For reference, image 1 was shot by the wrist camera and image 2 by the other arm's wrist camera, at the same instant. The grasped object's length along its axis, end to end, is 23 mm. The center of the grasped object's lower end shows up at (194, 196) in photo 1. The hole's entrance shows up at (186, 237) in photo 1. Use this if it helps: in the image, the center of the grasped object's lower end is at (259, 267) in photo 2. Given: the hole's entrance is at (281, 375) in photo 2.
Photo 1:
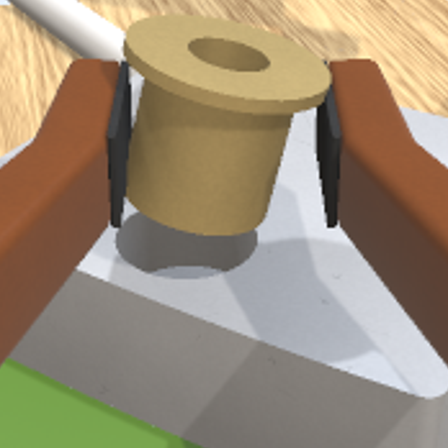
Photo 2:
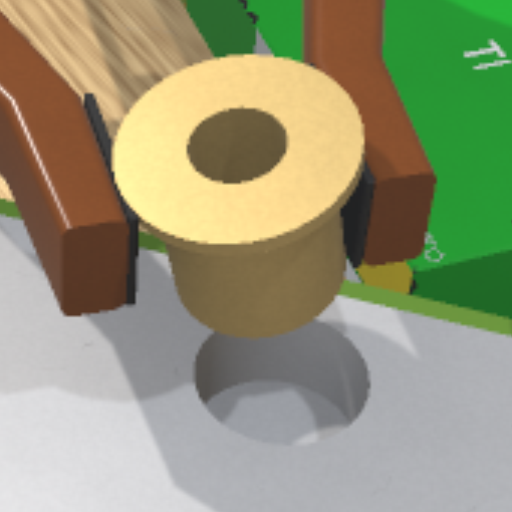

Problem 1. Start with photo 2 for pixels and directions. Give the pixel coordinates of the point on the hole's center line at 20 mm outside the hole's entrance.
(295, 261)

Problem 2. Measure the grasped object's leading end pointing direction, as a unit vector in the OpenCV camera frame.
[0.13, 0.68, 0.73]

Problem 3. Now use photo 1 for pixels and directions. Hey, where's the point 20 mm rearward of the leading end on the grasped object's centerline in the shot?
(224, 72)

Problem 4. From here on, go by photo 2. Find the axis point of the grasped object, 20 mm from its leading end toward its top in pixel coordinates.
(240, 160)

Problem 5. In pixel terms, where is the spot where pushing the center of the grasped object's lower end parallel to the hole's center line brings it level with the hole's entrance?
(252, 335)

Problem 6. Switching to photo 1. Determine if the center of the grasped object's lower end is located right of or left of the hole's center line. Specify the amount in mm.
Right, 1.3 mm

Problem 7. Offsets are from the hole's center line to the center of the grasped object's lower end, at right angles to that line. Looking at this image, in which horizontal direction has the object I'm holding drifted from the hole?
To the right.

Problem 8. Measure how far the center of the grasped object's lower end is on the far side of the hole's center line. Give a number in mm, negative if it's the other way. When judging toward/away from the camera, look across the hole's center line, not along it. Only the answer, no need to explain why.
-7.4

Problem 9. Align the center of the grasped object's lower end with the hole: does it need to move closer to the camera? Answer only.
No

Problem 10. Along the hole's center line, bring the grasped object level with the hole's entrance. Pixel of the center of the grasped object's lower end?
(195, 264)

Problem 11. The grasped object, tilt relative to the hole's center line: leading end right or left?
Left

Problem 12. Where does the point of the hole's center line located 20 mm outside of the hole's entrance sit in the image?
(184, 126)

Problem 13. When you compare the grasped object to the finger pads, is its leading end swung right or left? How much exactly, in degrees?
Left, 12.5°

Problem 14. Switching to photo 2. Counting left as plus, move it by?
-4.3 mm

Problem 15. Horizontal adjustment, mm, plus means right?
4.3 mm
